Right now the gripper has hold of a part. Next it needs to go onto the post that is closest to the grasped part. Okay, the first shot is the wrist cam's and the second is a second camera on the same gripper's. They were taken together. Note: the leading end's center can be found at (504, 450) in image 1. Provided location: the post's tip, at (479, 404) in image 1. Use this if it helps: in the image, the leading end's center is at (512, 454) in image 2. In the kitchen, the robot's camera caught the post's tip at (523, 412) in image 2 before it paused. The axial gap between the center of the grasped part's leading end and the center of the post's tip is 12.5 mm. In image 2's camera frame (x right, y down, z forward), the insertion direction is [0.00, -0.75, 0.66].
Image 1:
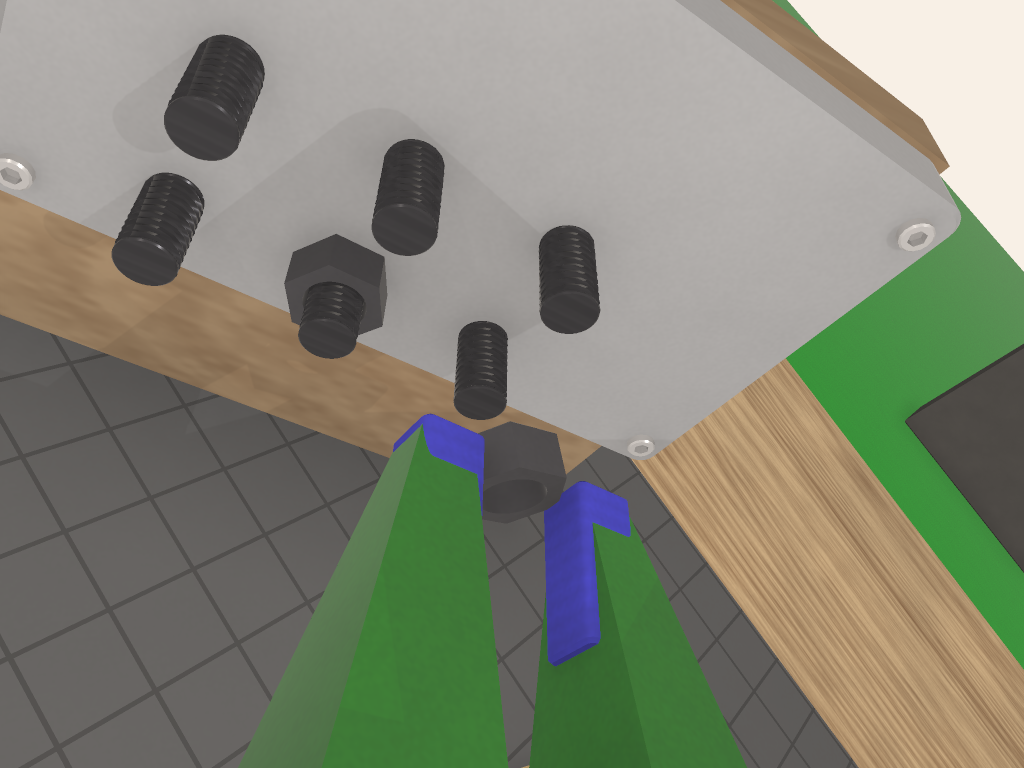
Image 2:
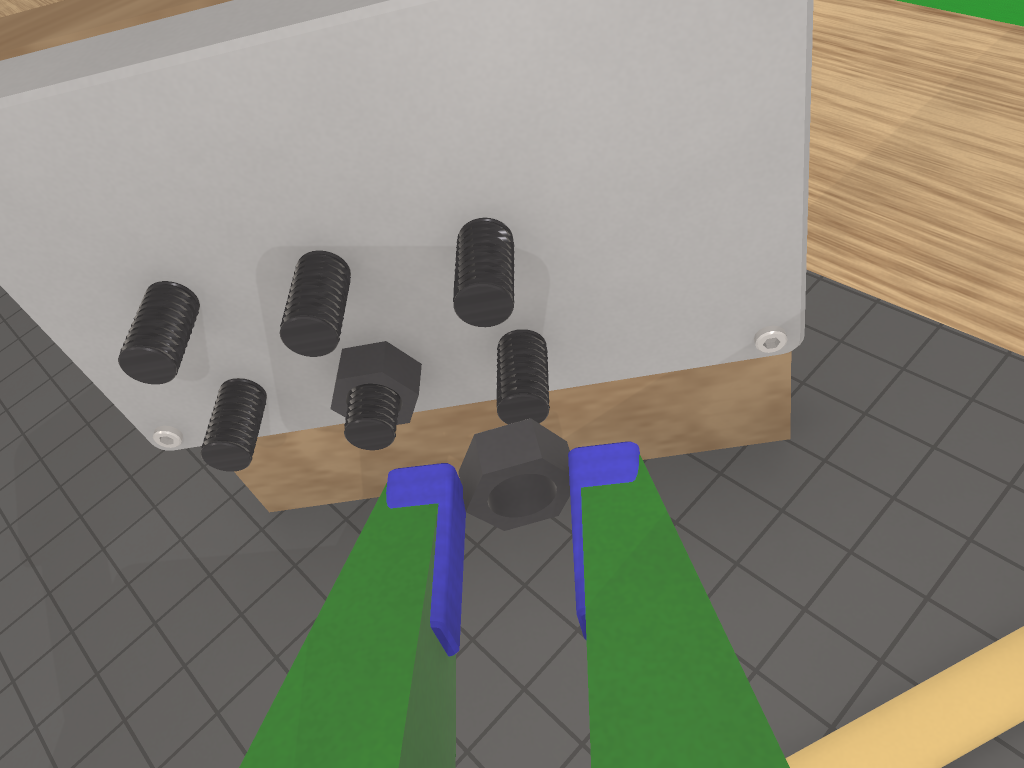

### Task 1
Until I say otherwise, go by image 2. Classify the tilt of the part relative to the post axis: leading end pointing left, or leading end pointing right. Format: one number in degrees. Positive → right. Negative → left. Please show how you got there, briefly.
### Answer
Leading end at (512, 454)
10 mm back along its center line: (527, 516)
If it were straight, that would be at (512, 520)
The difference has a component of 15.3 px right
At about 8.12 px/mm, that's 15.3 / 8.12 = 1.9 mm
Its tail end leans asin(1.9 / 10) = 11° that way, so its leading end points left
So: -11
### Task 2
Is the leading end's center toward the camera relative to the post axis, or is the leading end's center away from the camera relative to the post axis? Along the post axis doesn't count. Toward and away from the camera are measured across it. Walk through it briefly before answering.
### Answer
Image 2: leading end at (512, 454), post at (523, 412)
Image 1: leading end at (504, 450), post at (479, 404)
Let g be the gap along the axis, d the offset away from image 2's camera, and s the offset to the right in image 2
s ≈ -1.5 mm
In image 2 it looks 5.6 mm out along the axis: 0.78 g + 0.63 d + 0.01 s = 5.6
In image 1 it looks 3.4 mm across the axis (right is positive): -0.69 d + 0.73 s = 3.4
Solving: g = 12.5 mm, d = -6.5 mm
So: toward
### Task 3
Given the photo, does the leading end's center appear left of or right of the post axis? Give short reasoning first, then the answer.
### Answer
Leading end at (512, 454), post at (523, 412)
Gap along the axis ≈ 12.5 mm
Pushed straight on, it lands at (512, 382)
Its miss has a component of 10.7 px left
Scale that way ≈ 6.94 px/mm
Offset = 10.7 / 6.94 = 1.5 mm
So: left
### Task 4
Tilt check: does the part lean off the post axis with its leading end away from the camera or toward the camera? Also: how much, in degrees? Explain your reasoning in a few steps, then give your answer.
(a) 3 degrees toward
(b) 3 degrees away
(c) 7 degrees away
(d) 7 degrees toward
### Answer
Leading end at (512, 454)
10 mm back along its center line: (527, 516)
If it were straight, that would be at (512, 520)
The difference has a component of 2.4 px toward the camera
At about 4.32 px/mm, that's 2.4 / 4.32 = 0.6 mm
Its tail end leans asin(0.6 / 10) = 3° that way, so its leading end points away from the camera
So: b
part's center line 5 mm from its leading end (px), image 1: (510, 484)
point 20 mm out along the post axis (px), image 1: (474, 523)
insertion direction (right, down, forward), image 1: [0.01, -0.75, 0.66]
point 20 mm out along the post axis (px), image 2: (524, 531)
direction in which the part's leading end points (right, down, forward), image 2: [-0.19, -0.70, 0.69]
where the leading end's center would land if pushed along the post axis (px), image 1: (505, 378)
